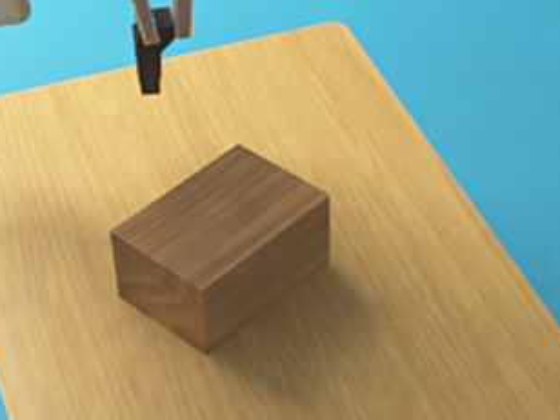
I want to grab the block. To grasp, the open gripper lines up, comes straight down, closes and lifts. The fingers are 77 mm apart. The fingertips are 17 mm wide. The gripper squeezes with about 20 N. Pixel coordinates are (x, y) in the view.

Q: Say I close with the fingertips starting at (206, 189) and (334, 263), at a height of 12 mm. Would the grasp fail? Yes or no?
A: No
